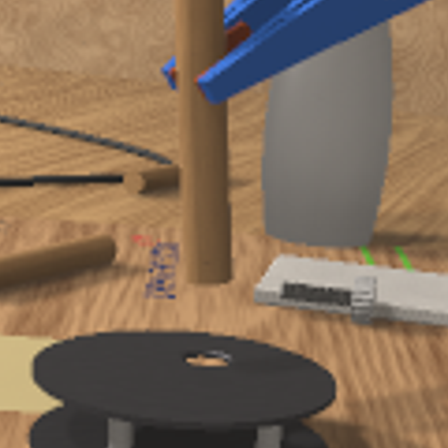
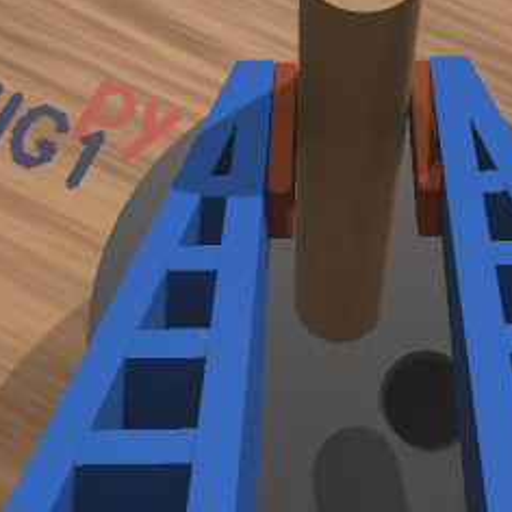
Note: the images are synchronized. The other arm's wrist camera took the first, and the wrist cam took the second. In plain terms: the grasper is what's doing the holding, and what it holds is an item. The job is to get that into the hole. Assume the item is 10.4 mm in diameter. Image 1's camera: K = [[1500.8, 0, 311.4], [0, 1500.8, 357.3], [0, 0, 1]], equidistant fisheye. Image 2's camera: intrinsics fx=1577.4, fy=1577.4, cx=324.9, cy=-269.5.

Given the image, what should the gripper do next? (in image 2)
Tilt the item's rear end 2 deg left and 6 deg toward the bottom of the picture, pivoting on its bottom. Shift the item 11 mm right and 6 mm toward the bottom of the picture. Then guide it straight in.
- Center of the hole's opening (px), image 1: (206, 357)
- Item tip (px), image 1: (208, 279)
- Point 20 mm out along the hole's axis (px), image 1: (213, 272)
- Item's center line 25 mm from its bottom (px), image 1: (204, 165)
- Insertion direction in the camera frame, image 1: [-0.10, 0.96, 0.28]
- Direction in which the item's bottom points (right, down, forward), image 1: [0.02, 0.95, 0.30]
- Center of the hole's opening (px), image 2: (427, 401)
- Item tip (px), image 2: (339, 297)
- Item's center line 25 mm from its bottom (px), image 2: (346, 197)
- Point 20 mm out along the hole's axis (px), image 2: (434, 357)
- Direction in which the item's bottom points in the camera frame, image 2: [-0.02, 0.68, 0.74]
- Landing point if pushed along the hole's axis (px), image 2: (340, 348)
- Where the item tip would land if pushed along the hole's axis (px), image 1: (201, 373)
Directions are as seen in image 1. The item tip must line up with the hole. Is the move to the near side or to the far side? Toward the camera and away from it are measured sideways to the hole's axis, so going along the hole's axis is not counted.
Far side
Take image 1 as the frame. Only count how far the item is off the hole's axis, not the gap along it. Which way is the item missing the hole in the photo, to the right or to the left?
It's missing it to the left.
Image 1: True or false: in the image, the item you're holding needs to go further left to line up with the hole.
False
